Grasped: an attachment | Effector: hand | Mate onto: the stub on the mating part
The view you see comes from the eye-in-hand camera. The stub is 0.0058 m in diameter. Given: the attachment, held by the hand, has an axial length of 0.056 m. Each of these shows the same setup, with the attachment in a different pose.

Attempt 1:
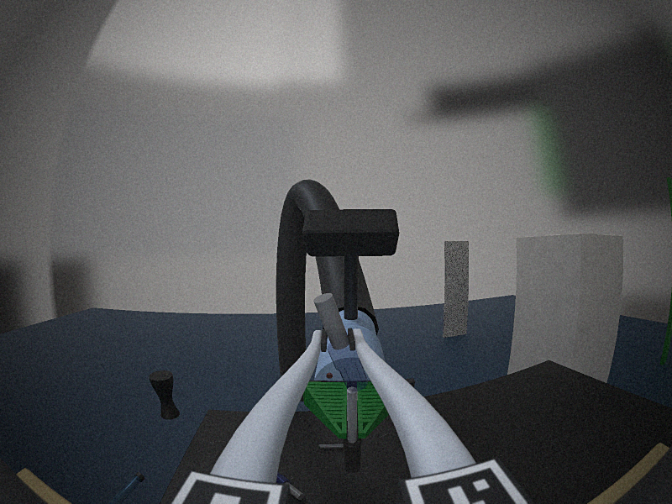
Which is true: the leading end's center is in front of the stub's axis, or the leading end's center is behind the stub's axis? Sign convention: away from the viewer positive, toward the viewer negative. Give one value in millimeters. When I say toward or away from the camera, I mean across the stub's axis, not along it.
0.3
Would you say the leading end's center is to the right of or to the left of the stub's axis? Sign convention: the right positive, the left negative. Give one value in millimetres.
2.9
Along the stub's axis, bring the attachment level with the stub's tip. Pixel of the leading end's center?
x=357, y=389

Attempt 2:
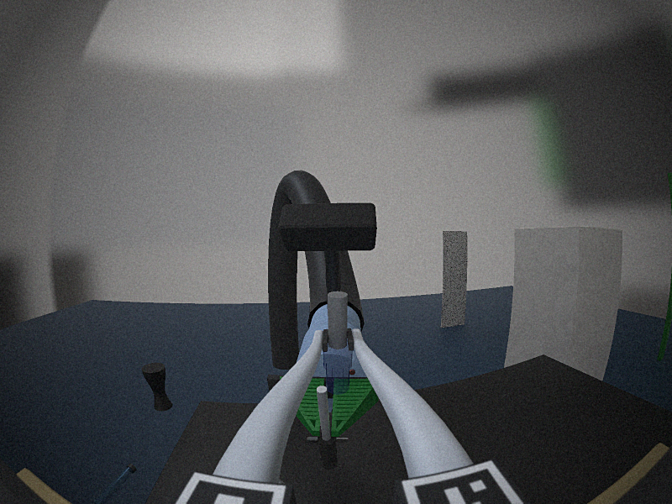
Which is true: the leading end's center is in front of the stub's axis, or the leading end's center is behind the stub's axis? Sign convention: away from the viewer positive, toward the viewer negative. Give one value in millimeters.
-0.9
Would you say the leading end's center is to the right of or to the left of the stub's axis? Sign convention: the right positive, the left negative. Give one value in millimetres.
8.9
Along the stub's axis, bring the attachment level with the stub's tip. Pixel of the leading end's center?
x=337, y=389

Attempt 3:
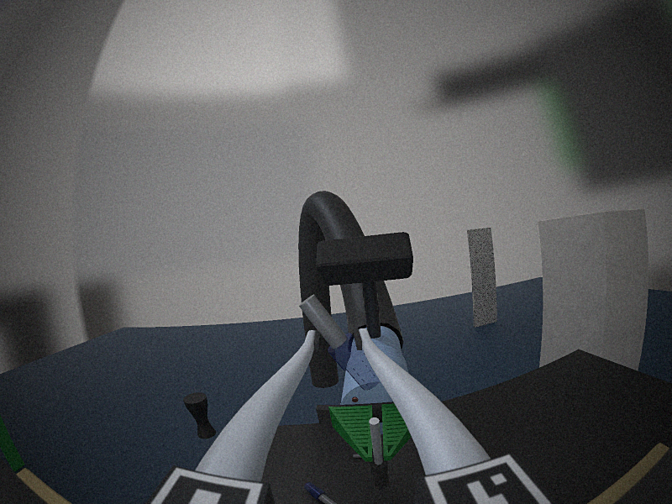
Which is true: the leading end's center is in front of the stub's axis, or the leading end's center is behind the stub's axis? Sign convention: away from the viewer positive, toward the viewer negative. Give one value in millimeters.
1.7
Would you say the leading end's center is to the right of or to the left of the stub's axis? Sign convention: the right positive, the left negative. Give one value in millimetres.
1.3
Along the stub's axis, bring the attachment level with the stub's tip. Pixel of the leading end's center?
x=376, y=418

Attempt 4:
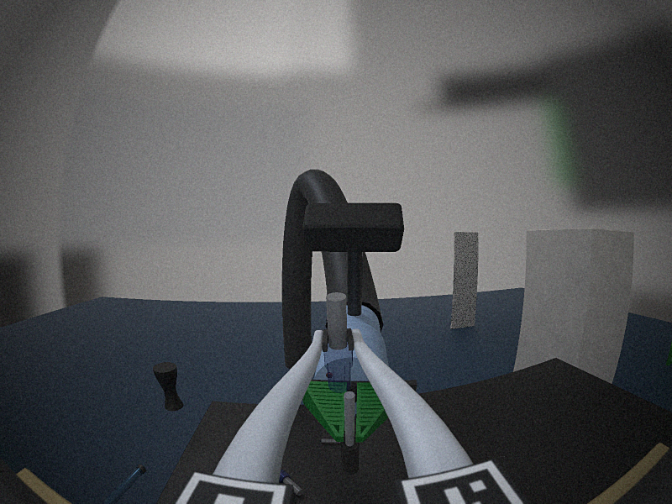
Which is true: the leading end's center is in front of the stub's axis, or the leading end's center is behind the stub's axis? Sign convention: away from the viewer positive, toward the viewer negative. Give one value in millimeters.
7.3
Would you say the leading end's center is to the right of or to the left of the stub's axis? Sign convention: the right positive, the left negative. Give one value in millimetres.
-5.2
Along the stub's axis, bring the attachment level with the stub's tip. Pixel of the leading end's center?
x=339, y=386

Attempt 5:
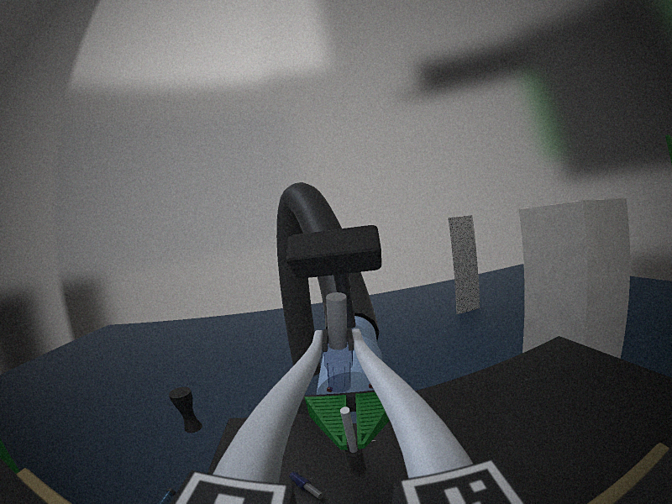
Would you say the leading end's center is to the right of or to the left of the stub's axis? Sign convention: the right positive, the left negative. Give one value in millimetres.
0.1
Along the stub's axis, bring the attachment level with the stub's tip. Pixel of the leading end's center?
x=345, y=410

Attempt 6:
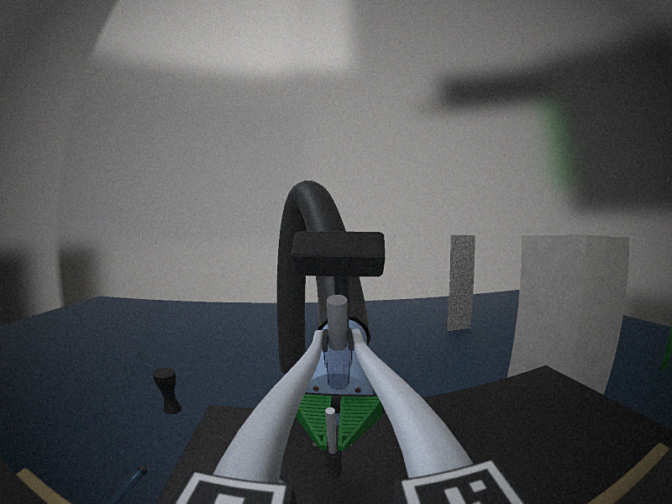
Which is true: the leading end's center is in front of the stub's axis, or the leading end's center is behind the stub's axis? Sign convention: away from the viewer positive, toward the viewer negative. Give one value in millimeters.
2.2
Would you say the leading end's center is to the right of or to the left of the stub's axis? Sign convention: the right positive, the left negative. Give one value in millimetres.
5.7
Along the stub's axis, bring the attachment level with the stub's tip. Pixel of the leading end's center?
x=339, y=407

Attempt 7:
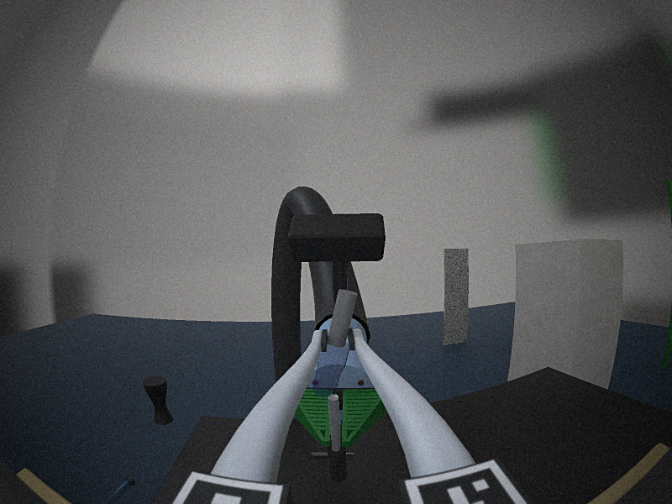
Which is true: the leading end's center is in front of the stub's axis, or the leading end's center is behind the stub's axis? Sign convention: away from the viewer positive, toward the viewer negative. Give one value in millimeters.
-1.2
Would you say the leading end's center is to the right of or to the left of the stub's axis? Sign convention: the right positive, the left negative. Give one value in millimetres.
-4.8
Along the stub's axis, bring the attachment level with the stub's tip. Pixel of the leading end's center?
x=324, y=399

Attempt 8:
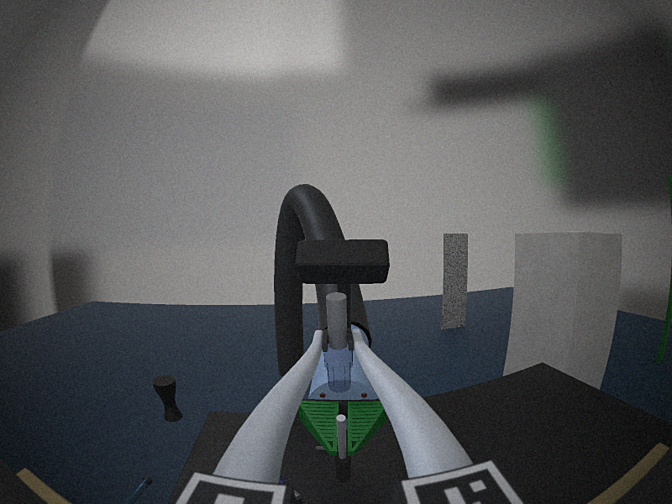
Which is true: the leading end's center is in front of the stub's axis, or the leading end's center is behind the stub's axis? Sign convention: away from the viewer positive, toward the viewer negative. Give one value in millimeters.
0.0
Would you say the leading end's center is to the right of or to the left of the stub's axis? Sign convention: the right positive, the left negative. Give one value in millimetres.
0.0
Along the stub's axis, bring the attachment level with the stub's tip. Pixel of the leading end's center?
x=340, y=417
